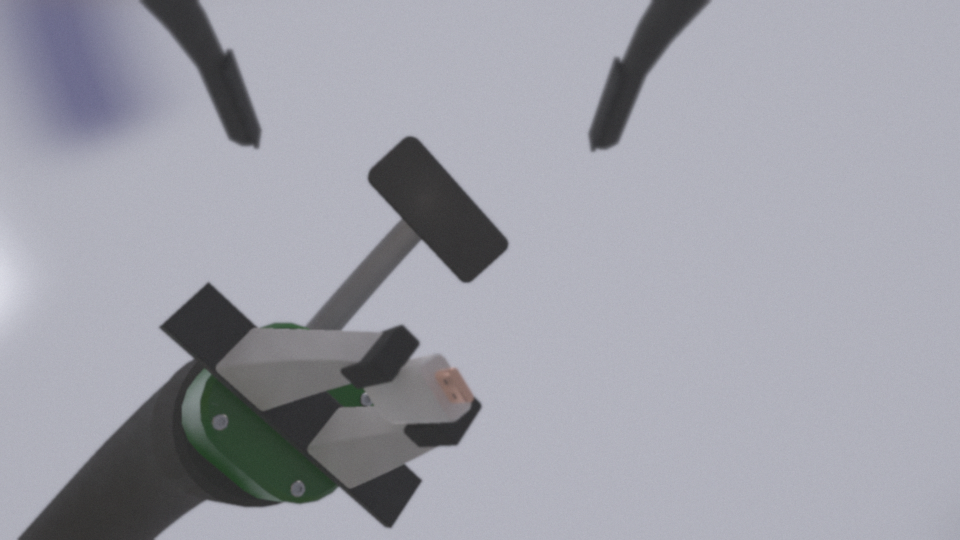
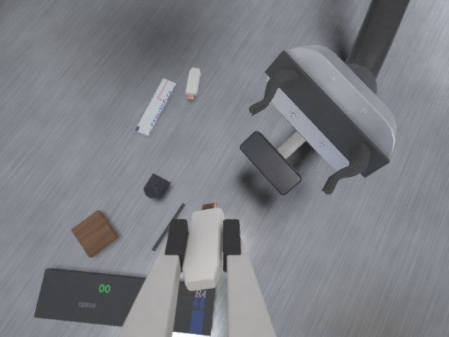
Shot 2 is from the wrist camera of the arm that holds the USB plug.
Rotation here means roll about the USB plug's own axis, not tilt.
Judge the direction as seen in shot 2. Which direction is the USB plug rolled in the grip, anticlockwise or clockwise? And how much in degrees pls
15 degrees anticlockwise

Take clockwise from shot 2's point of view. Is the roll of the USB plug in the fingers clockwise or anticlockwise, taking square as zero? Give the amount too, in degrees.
15 degrees anticlockwise
